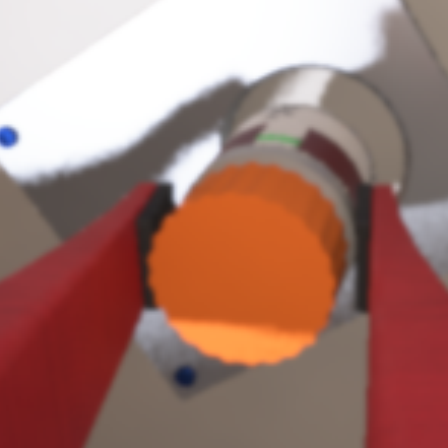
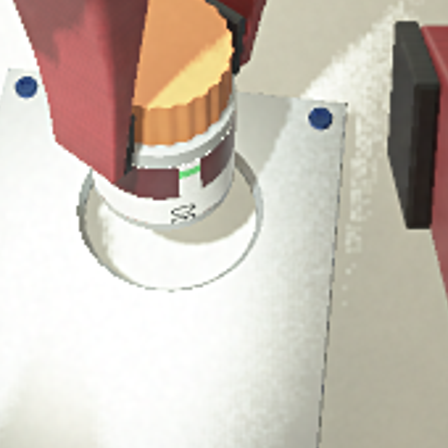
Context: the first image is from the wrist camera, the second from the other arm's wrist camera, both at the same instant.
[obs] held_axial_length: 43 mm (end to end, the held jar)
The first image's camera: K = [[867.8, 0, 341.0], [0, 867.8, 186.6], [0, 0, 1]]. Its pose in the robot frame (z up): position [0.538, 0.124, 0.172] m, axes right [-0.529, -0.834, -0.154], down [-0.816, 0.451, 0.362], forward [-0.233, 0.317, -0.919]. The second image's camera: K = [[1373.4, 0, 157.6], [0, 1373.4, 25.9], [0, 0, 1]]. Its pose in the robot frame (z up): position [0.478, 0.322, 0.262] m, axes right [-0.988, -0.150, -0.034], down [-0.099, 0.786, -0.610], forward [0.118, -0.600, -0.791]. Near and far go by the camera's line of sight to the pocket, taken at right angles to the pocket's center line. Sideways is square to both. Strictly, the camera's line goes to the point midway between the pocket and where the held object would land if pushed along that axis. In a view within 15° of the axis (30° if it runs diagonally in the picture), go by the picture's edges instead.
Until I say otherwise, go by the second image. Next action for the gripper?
It's lined up and straight, so guide it straight in.

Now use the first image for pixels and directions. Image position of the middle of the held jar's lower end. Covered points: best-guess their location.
(301, 174)

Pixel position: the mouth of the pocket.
(313, 158)

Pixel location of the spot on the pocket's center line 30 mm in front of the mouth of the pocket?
(280, 218)

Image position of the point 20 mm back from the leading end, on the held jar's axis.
(277, 216)

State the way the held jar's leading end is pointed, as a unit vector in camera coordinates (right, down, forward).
[0.16, -0.36, 0.92]

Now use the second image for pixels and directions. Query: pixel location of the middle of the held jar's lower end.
(163, 173)

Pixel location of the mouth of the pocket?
(170, 206)

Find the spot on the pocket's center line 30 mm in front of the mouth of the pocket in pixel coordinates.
(165, 126)

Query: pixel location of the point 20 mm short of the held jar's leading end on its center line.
(160, 117)

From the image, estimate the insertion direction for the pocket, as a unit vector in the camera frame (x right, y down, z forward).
[0.03, 0.61, 0.79]

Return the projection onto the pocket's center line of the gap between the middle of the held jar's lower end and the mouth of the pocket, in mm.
12

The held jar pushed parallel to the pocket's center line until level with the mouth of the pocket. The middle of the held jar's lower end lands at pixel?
(165, 203)

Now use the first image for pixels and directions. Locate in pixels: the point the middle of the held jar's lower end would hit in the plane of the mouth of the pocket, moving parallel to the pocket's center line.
(313, 152)
